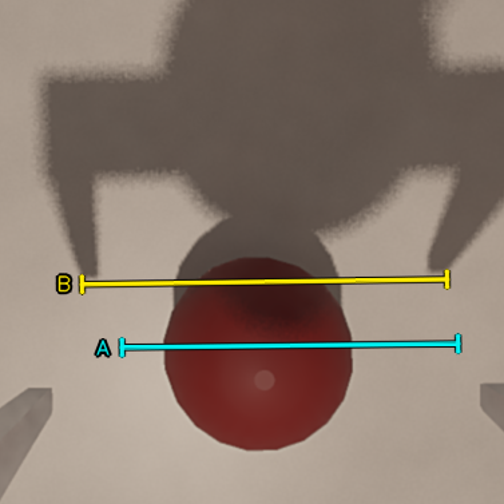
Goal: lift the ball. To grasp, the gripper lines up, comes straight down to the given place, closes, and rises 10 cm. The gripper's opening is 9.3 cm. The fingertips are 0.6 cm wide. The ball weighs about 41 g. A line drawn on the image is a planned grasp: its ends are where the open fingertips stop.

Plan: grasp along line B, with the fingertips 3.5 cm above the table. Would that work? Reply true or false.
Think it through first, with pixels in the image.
Open fingertips: [82, 284] and [447, 279]
Way in: clear.
The fingers overlap it by 0.8 cm from their tips.
They meet a corner or a slope.
That's too steep for friction to hold.
Answer: false
